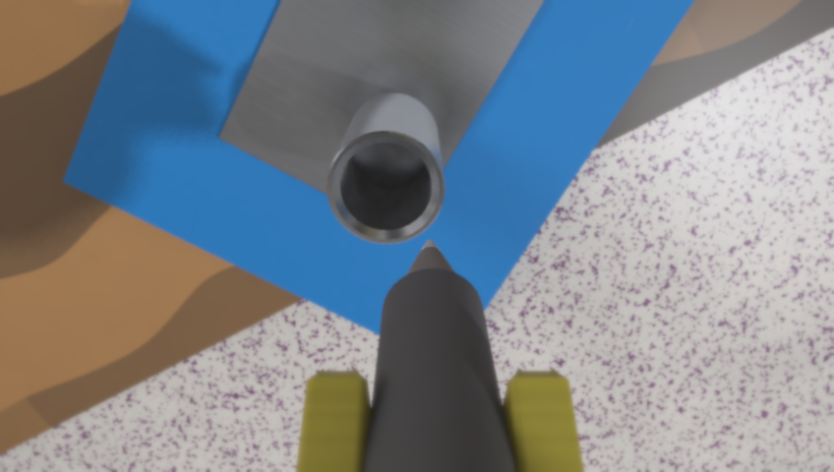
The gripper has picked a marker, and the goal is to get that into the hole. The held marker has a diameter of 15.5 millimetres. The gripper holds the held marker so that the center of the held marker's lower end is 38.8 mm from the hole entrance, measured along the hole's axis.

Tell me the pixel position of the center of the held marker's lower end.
(429, 243)
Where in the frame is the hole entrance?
(385, 189)
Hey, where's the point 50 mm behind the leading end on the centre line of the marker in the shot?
(436, 397)
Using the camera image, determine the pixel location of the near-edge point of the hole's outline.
(387, 144)
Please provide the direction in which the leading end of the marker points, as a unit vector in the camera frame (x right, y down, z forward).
[0.00, -0.37, 0.93]
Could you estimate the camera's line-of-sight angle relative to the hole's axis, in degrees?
18 degrees
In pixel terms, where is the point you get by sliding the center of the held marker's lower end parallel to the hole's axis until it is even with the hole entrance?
(426, 185)
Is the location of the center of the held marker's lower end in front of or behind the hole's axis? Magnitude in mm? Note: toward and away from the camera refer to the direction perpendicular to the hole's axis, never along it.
in front, 2 mm
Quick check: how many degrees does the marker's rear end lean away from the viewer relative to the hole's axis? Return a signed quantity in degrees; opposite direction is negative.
0
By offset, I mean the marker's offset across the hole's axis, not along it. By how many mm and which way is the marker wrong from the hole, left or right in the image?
10 mm right
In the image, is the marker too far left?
No
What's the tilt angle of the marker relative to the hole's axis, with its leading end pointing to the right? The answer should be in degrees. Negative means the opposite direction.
0
